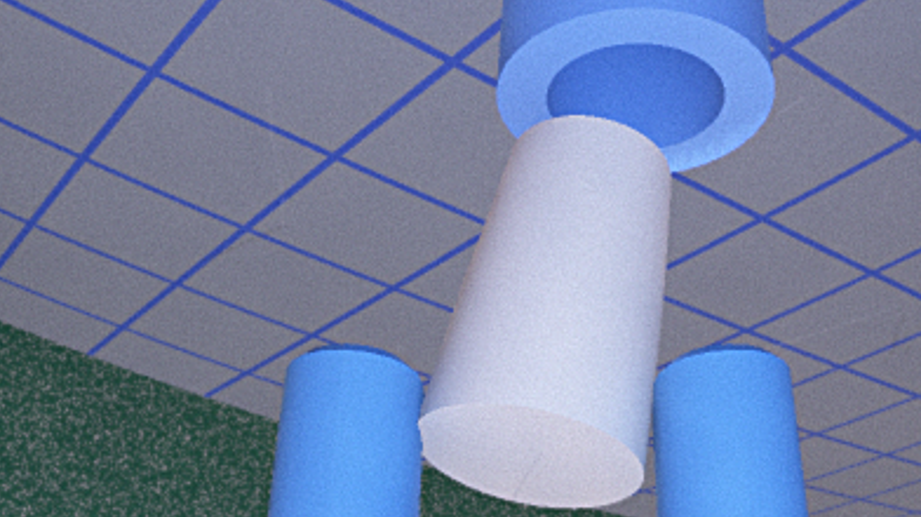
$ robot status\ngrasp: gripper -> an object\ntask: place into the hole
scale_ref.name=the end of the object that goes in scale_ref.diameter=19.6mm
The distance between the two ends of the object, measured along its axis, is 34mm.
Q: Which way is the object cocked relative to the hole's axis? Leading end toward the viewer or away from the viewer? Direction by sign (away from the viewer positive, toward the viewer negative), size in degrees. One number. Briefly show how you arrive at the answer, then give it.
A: If it were straight, the object would be seen about 57° from end-on
It's seen about 50° from end-on
Its back end leans 57 - 50 = 7° toward the viewer, so its leading end points away from the viewer
Answer: +7
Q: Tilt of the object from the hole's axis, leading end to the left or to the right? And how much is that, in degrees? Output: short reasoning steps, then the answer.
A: Leading end at (590, 171)
30 mm back along its center line: (536, 418)
If it were straight, that would be at (588, 438)
The difference has a component of 50.0 px to the left
At about 10.91 px/mm, that's 50.0 / 10.91 = 4.6 mm
Its back end leans asin(4.6 / 30) = 9° that way, so its leading end points to the right
Answer: 9 degrees right
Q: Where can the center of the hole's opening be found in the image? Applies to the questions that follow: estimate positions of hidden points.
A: (635, 100)
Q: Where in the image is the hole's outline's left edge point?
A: (546, 101)
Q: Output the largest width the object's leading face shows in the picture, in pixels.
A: 161
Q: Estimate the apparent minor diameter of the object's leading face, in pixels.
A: 103
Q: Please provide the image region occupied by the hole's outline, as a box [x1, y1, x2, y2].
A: [546, 43, 725, 150]
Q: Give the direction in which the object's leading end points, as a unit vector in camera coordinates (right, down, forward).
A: [0.19, -0.66, 0.73]
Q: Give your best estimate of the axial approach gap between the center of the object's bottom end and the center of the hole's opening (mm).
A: 9.4
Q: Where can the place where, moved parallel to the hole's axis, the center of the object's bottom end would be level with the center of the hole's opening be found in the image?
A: (590, 101)
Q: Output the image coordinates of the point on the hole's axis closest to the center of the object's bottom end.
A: (637, 170)
